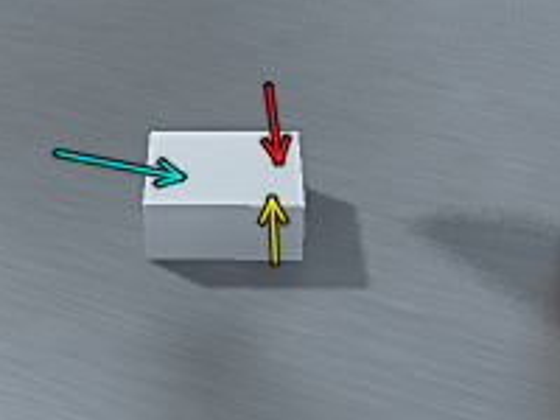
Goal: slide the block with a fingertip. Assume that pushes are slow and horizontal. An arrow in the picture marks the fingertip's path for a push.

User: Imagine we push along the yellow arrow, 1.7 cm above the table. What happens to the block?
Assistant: It slides, and turns counterclockwise by about 25° (seen from above).
